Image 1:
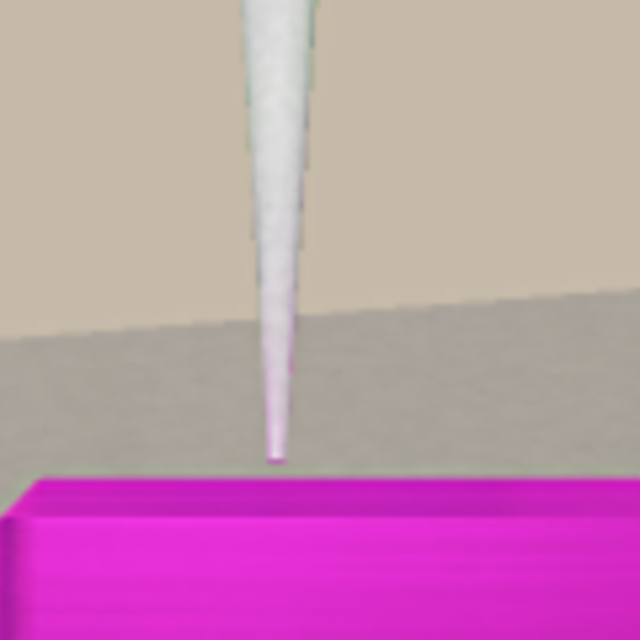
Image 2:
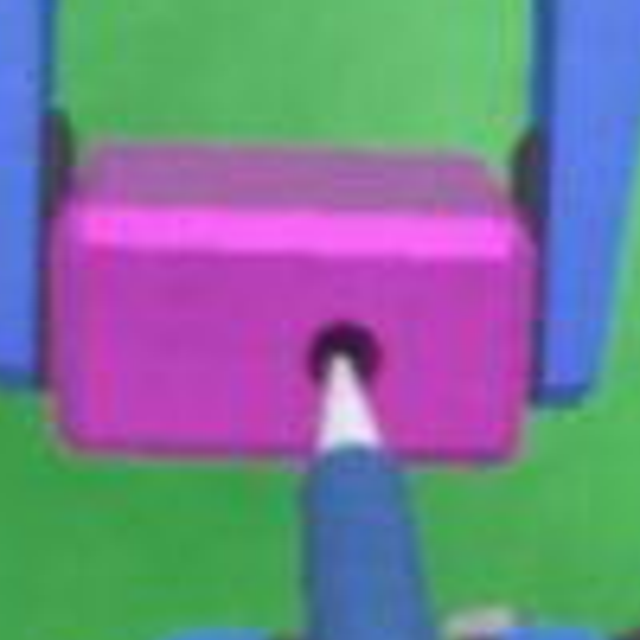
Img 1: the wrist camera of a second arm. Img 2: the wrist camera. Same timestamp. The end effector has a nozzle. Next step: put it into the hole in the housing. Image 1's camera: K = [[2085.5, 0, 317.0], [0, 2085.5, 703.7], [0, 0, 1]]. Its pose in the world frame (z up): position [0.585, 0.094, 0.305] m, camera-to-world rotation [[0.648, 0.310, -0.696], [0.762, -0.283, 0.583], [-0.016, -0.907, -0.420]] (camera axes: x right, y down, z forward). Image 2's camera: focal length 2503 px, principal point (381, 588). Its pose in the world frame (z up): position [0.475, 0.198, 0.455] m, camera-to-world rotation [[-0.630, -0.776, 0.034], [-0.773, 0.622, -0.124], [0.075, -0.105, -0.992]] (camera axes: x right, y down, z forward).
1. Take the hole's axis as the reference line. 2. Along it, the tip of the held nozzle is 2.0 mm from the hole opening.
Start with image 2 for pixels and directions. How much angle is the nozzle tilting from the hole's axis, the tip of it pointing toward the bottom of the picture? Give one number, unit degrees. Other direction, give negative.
0
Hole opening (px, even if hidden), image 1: (271, 494)
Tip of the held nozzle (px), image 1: (277, 460)
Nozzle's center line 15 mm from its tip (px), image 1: (277, 198)
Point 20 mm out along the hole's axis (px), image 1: (271, 145)
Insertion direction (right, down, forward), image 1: [0.00, 1.00, 0.00]
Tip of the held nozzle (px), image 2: (340, 364)
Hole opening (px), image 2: (343, 359)
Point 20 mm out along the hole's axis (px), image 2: (352, 428)
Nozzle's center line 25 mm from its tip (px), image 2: (349, 455)
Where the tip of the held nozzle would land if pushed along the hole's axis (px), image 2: (339, 358)
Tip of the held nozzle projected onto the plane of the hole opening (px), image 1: (277, 494)
